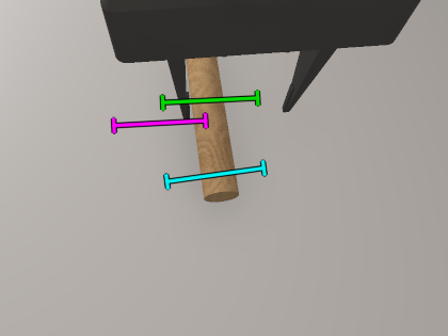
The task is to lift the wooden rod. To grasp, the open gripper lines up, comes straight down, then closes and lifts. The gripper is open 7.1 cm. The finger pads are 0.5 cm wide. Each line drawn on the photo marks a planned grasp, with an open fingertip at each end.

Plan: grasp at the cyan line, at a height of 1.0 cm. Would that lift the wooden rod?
Yes
